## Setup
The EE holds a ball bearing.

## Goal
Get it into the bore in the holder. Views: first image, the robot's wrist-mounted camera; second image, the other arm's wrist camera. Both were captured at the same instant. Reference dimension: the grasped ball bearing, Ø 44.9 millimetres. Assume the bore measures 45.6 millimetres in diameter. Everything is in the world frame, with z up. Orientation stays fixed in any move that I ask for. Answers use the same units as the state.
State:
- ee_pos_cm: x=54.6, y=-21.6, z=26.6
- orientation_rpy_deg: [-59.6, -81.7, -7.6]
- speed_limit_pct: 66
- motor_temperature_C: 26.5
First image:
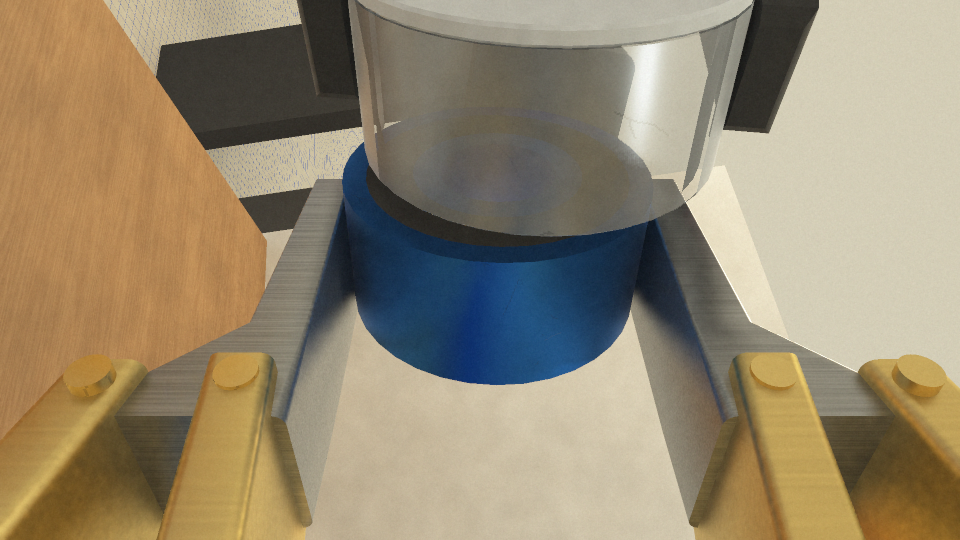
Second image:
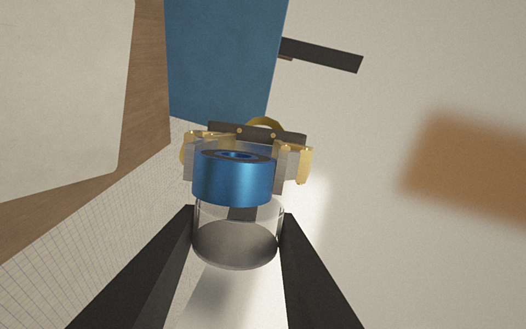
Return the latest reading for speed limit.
66%
